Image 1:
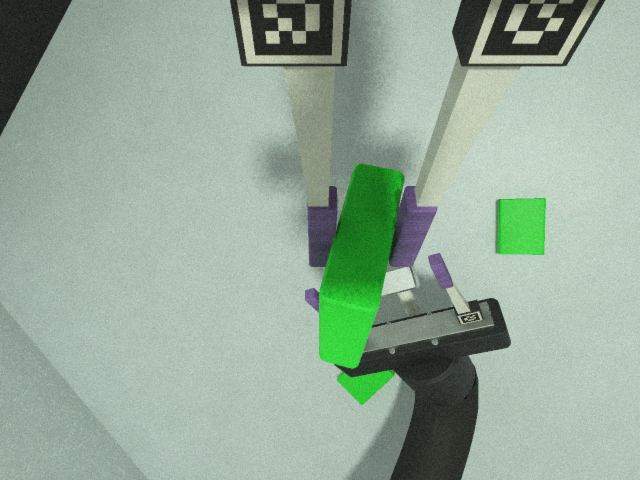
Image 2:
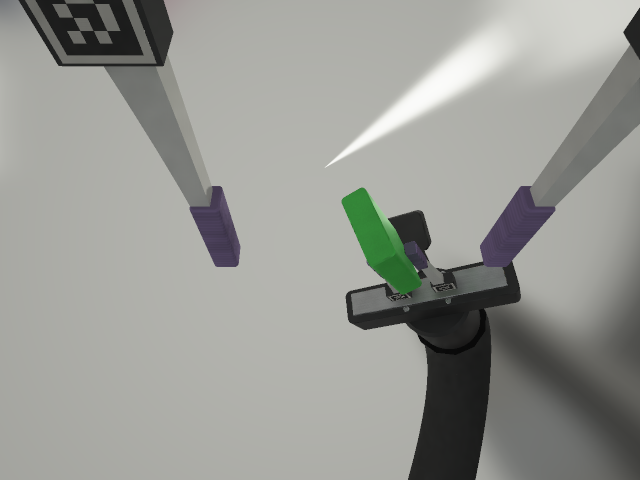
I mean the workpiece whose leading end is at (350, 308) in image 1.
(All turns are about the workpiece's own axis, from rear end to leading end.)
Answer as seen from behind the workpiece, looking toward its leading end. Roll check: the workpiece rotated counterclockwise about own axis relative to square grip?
No
